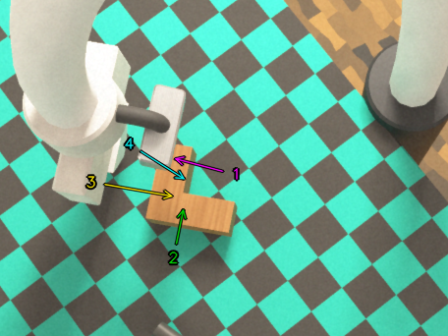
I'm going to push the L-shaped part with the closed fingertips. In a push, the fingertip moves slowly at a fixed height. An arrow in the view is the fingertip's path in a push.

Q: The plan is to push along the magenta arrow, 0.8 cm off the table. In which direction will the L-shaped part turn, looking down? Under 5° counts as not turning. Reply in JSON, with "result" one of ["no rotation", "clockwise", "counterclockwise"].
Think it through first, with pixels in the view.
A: The push goes from (222, 171) to (175, 158).
In the view, it goes mostly left.
The center of mass is at (186, 197).
The push's line passes above the center of mass.
Pushing left, above the center of mass, turns it counterclockwise.
Answer: {"result": "counterclockwise"}
